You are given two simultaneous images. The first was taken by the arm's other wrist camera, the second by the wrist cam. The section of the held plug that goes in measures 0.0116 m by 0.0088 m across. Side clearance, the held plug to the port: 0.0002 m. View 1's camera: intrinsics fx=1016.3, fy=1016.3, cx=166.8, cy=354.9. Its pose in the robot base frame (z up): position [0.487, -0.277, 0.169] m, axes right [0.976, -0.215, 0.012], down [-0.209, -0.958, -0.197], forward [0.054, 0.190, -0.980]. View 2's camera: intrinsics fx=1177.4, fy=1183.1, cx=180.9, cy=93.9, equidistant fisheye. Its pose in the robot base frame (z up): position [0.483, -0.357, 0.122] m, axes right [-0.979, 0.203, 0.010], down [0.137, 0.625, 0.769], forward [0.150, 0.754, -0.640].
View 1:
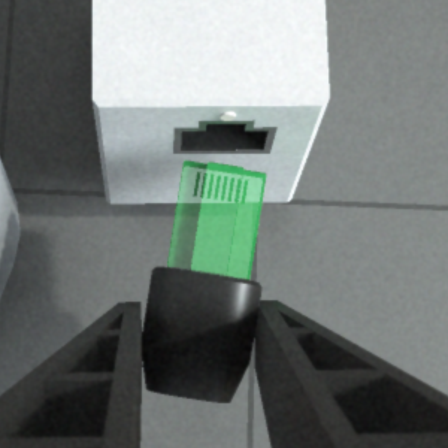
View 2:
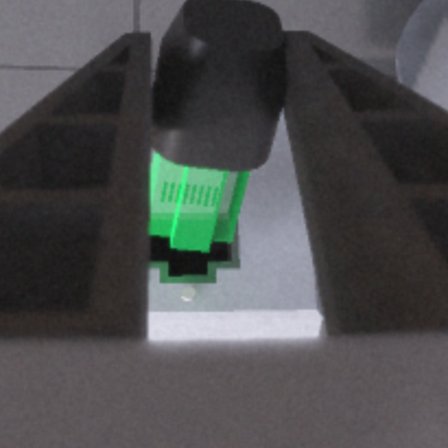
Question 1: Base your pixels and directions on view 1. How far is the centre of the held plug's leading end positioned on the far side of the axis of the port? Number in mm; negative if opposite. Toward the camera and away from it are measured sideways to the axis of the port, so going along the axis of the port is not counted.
+0.1
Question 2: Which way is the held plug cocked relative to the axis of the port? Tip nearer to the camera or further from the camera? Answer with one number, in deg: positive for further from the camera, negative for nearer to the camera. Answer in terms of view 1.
-14
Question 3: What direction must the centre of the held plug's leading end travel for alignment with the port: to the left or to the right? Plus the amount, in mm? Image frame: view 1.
0.0 mm
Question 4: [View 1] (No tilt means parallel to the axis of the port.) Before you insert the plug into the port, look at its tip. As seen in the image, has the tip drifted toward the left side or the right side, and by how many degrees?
The right side, 11 degrees
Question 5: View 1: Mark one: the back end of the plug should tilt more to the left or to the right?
right
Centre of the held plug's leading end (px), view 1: (224, 169)
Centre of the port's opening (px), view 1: (223, 140)
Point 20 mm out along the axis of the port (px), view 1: (227, 277)
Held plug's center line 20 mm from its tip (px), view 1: (201, 309)
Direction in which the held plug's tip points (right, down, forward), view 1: [0.16, -0.99, -0.05]
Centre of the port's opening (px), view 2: (187, 240)
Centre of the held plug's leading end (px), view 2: (187, 222)
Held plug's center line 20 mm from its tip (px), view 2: (214, 104)
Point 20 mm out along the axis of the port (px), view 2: (188, 153)
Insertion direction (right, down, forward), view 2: [0.00, 0.64, 0.77]
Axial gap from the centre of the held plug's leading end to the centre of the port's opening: 4.3 mm
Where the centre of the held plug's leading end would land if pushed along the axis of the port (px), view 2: (187, 240)
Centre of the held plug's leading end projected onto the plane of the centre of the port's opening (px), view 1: (223, 141)
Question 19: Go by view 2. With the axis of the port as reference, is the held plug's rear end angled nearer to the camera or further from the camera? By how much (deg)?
Further, 15°
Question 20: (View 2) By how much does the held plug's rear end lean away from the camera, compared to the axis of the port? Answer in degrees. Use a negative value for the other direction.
+15
